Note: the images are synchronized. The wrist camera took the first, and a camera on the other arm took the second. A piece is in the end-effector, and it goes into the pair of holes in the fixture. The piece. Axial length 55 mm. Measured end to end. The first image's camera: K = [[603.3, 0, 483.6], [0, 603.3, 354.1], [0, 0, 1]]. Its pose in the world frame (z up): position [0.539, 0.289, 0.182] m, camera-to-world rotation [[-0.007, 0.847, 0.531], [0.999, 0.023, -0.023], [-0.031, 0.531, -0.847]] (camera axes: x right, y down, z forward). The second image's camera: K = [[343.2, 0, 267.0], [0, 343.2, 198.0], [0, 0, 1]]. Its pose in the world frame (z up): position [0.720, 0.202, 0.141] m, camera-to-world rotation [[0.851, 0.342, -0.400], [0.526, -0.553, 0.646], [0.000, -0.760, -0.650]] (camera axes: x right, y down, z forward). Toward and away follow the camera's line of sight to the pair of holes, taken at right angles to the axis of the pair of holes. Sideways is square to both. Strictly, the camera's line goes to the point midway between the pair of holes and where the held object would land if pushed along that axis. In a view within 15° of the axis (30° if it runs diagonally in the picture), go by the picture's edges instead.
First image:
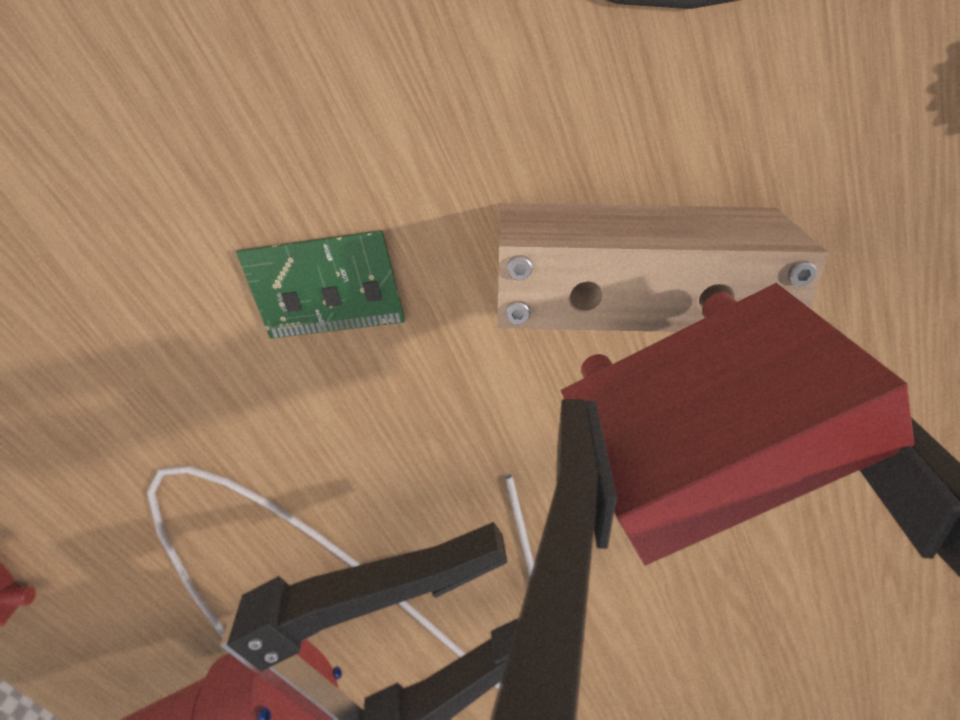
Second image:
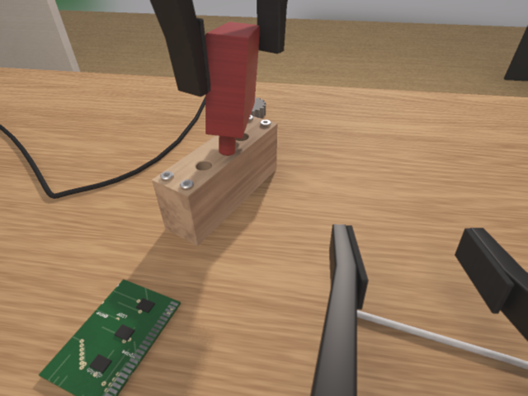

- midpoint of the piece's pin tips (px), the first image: (655, 336)
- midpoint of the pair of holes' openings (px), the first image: (651, 298)
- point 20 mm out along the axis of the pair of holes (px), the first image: (667, 336)
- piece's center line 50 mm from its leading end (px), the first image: (754, 465)
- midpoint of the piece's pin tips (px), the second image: (232, 139)
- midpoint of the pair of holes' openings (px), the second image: (223, 150)
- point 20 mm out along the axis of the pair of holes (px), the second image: (220, 117)
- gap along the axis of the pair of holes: 8.7 mm
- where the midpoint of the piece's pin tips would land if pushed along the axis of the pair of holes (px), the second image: (233, 153)
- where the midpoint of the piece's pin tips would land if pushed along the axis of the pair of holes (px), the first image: (648, 320)

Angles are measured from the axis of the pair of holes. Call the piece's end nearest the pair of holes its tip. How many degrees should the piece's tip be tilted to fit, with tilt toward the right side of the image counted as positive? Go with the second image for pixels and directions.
6.5°

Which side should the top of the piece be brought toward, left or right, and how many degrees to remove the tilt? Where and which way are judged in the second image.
Left, 6.5°

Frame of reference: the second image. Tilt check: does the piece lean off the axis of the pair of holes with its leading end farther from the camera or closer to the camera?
closer

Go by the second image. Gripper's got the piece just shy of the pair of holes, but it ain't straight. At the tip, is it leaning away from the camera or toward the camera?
Toward

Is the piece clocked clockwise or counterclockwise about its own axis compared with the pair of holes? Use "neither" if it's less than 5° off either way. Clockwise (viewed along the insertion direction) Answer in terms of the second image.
counterclockwise

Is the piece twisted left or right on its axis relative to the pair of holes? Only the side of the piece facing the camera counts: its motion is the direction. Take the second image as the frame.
right

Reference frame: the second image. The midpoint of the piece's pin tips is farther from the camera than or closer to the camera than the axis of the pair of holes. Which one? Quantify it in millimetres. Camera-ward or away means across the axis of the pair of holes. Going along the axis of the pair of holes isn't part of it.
closer, 4.0 mm

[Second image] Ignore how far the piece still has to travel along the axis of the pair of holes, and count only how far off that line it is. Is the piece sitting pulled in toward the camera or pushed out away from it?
Pulled in toward the camera, 4.0 mm.

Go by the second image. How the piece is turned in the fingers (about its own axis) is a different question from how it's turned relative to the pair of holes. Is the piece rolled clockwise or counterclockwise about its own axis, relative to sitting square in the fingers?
counterclockwise

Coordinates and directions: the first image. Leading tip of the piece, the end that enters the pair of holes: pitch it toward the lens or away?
Away

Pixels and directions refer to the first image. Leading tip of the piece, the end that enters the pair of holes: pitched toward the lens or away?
Toward the lens
